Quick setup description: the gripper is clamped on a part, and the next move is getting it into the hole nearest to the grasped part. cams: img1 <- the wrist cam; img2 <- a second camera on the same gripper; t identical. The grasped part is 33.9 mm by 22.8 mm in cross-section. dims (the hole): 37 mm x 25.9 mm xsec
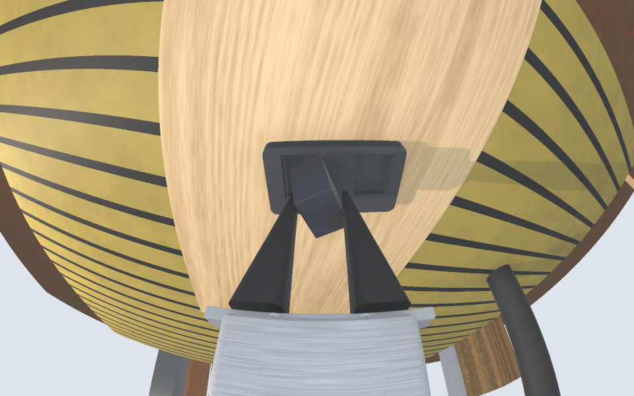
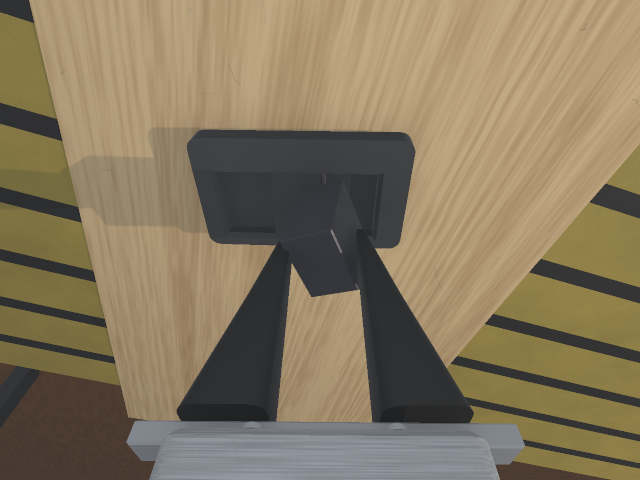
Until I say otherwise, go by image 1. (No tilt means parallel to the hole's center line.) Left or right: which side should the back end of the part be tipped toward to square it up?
Left

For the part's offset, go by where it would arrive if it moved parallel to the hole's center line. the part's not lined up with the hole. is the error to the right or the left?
to the right

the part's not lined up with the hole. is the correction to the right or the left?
to the left

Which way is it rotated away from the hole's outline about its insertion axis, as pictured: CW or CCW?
CCW

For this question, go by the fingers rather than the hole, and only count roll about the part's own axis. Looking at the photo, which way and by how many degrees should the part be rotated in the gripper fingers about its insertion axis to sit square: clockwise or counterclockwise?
clockwise, 22°

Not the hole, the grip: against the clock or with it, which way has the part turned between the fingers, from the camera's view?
against
